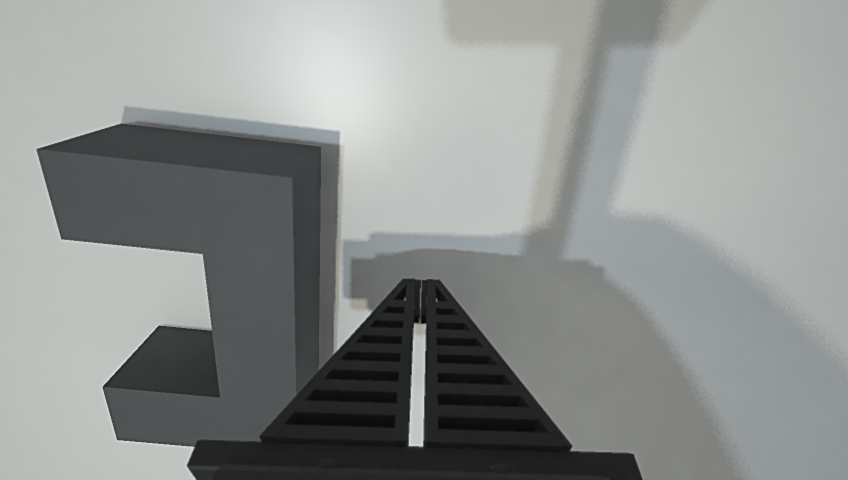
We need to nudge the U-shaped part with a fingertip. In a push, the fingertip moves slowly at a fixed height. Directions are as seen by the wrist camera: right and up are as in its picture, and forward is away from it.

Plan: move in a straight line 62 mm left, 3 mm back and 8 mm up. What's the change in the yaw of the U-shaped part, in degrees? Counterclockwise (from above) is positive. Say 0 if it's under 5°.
22
